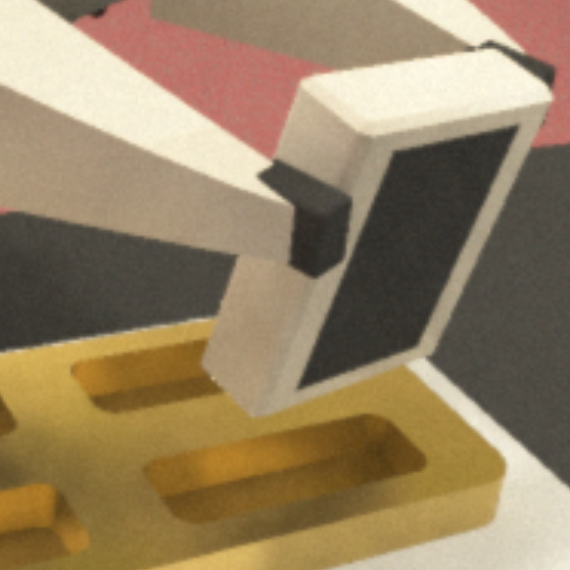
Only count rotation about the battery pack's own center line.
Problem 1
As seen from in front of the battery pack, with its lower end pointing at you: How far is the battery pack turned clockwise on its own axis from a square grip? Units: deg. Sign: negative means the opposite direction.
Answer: -9.3
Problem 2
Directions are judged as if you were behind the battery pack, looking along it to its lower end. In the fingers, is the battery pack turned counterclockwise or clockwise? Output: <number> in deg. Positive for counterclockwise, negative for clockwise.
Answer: -9.3
